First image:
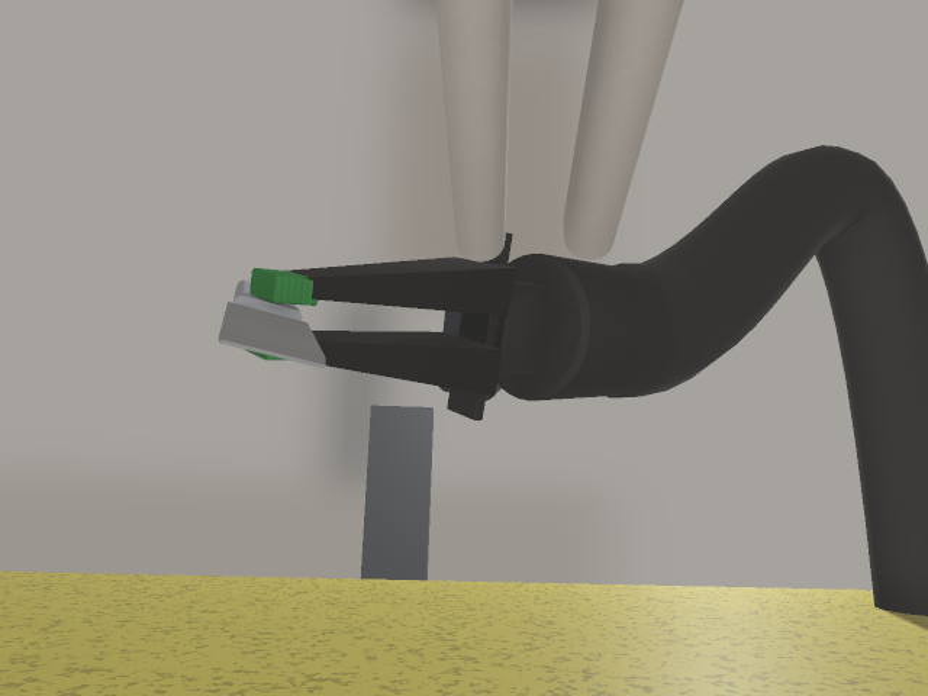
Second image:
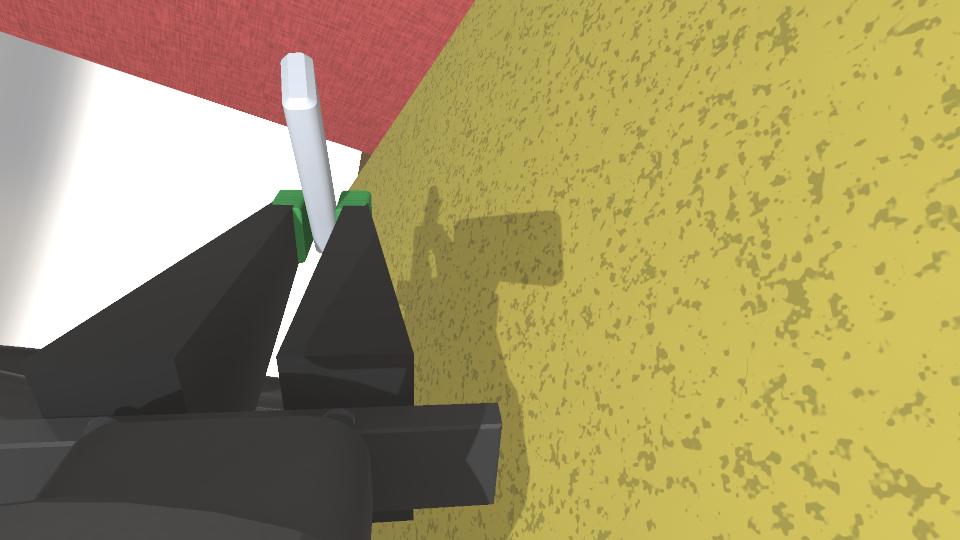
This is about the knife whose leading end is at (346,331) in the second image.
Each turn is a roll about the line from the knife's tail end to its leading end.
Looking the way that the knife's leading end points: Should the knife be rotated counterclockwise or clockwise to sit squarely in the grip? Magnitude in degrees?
clockwise, 9°
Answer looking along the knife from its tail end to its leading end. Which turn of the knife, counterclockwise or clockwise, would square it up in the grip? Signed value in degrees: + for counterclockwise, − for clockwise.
-9
